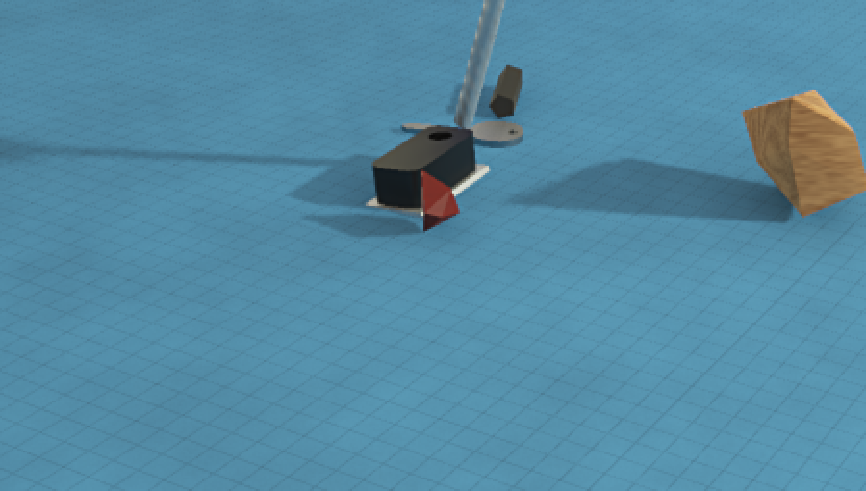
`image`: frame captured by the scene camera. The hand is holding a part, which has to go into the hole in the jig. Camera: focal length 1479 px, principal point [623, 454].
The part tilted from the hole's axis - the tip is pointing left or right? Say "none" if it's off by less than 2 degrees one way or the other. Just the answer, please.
Left

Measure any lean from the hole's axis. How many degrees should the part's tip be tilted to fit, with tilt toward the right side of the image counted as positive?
16°

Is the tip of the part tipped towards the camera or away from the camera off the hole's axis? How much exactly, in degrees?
20 degrees away

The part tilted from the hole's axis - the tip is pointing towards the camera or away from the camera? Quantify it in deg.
20 degrees away

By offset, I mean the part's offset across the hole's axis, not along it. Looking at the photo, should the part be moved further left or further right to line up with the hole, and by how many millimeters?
Further left, 9.3 mm

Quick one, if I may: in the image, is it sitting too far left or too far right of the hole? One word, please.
right

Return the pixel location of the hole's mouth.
[440, 135]

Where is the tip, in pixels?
[462, 122]

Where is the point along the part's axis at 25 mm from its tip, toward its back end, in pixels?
[476, 70]

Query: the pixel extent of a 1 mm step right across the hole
2.5

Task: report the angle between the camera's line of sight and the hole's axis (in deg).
71

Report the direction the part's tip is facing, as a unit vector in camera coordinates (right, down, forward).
[-0.29, 0.62, 0.73]

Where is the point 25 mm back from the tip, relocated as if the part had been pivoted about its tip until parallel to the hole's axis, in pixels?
[456, 59]

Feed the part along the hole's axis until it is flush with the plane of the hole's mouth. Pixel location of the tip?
[464, 134]
